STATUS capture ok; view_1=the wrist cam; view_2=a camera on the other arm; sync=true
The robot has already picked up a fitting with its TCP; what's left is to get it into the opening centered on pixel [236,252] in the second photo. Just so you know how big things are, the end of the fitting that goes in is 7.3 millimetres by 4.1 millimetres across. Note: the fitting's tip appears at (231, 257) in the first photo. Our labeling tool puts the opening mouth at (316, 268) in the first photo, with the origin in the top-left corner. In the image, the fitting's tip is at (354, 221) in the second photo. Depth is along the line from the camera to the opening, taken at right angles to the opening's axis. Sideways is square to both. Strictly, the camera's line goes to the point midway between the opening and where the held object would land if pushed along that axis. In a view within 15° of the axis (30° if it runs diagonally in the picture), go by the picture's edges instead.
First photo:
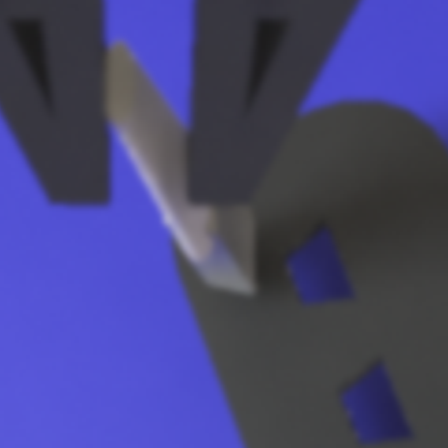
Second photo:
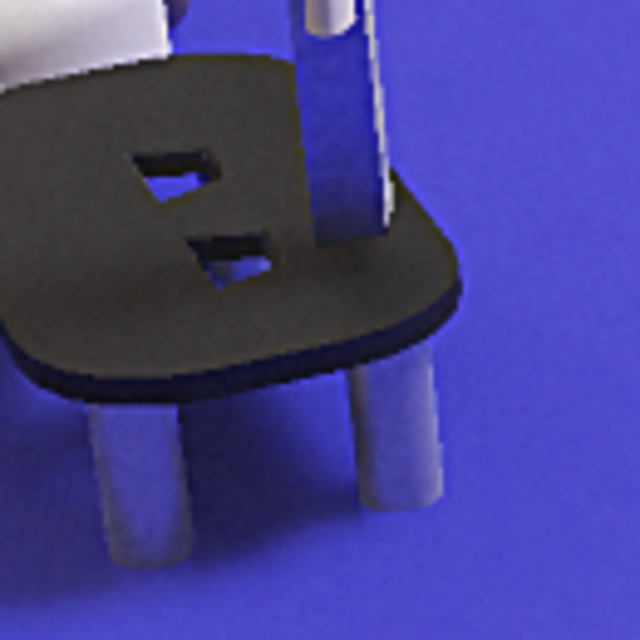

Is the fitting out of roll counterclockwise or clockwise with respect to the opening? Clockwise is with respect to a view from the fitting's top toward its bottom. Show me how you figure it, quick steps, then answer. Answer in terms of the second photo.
Across its bottom, its midline runs from (319, 223) to (390, 218)
Matched to the opening, that would run from (320, 228) to (389, 213)
So it's rolled about 19° clockwise
Final answer: clockwise
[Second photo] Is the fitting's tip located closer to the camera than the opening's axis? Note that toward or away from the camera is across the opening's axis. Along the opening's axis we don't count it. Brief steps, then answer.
The second photo: bottom at (354, 221), opening at (236, 252)
The first photo: bottom at (231, 257), opening at (316, 268)
Let g be the gap along the axis, d the offset away from the second photo's camera, and s the offset to the right in the second photo
s ≈ 7.0 mm
In the second photo it looks 0.9 mm out along the axis: 0.91 g + 0.41 d - 0.01 s = 0.9
In the first photo it looks 4.2 mm out along the axis: 0.35 g - 0.9 d + 0.27 s = 4.2
Solving: g = 1.9 mm, d = -1.8 mm
Final answer: yes
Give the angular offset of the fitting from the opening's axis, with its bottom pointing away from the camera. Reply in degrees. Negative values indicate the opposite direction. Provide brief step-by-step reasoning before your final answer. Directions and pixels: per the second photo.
If it were straight, the fitting would be seen about 66° from end-on
It's seen about 66° from end-on
Its top leans 66 - 66 = 0°
Final answer: 0
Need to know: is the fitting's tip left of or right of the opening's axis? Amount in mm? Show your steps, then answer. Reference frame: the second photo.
Bottom at (354, 221), opening at (236, 252)
Gap along the axis ≈ 1.9 mm
Pushed straight in, it lands at (358, 251)
Its miss has a component of 120.9 px right
Scale that way ≈ 17.32 px/mm
Offset = 120.9 / 17.32 = 7.0 mm
Final answer: 7.0 mm right
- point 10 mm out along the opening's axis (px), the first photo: (297, 229)
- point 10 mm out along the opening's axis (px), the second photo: (215, 87)
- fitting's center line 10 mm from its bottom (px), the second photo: (336, 53)
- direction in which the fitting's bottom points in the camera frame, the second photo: [0.09, 0.80, 0.60]
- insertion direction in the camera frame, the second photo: [0.09, 0.80, 0.60]
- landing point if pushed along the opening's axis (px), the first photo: (235, 264)
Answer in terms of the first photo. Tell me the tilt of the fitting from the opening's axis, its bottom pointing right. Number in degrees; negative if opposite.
0
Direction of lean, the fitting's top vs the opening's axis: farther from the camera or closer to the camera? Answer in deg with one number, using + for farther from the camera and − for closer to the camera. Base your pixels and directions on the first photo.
0
